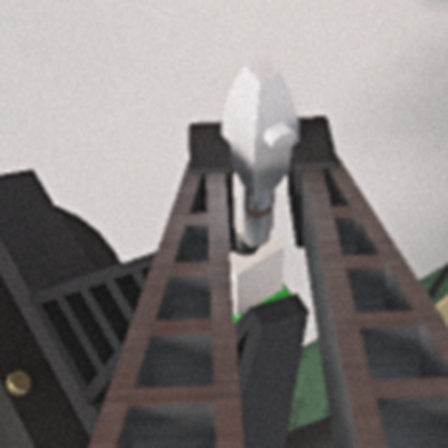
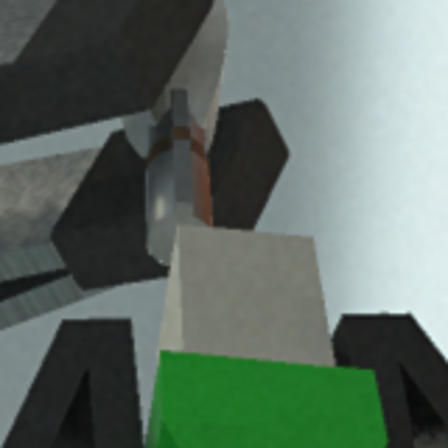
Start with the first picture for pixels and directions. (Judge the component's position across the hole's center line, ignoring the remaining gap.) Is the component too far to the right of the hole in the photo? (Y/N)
Y

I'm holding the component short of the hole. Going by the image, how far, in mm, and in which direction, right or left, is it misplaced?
2 mm, right

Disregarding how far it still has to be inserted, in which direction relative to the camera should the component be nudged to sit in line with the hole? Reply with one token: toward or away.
away

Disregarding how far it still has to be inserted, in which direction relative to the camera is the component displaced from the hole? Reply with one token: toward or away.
toward

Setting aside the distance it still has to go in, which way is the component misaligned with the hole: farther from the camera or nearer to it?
Nearer
